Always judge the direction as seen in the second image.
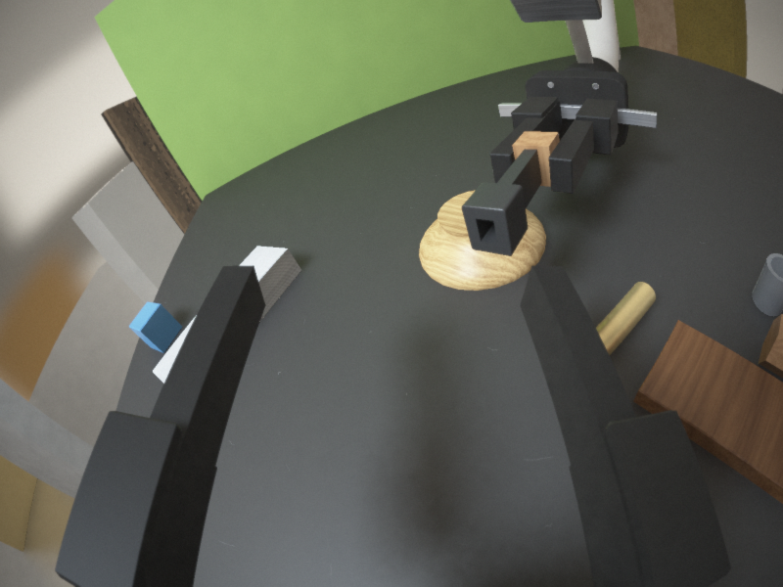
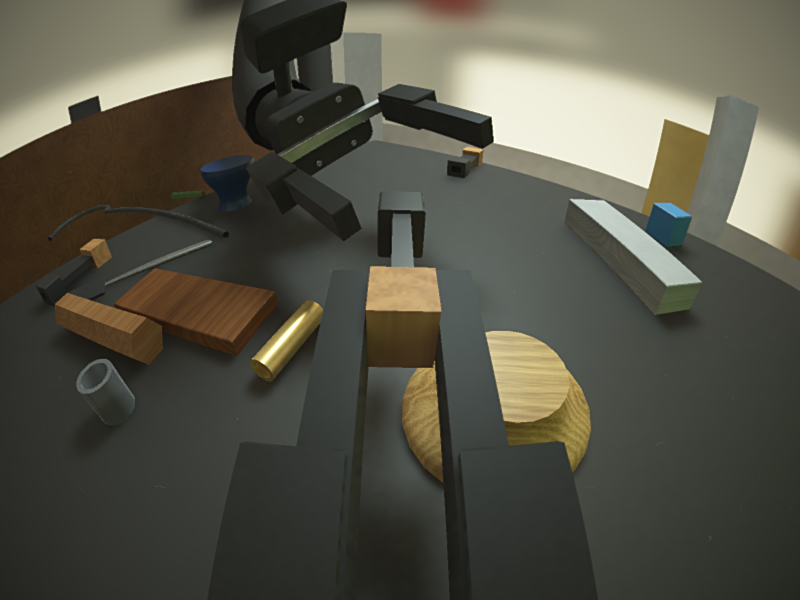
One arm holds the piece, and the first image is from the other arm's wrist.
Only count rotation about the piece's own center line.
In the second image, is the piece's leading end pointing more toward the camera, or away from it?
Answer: Away
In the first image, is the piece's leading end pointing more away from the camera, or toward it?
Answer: Toward
